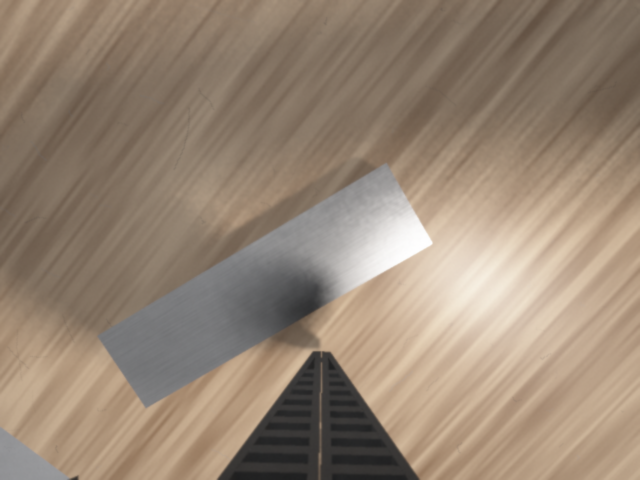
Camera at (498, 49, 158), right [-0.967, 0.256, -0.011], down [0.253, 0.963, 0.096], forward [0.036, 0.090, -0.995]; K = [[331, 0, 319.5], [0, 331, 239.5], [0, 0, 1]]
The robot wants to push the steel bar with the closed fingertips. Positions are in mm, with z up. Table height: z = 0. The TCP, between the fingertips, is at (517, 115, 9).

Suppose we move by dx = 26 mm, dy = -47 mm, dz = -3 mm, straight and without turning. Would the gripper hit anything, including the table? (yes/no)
yes

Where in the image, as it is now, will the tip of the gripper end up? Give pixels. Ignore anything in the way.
(241, 273)

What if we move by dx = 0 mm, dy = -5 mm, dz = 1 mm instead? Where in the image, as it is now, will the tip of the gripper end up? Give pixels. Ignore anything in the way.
(318, 346)

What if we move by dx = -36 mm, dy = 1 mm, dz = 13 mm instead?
(404, 352)
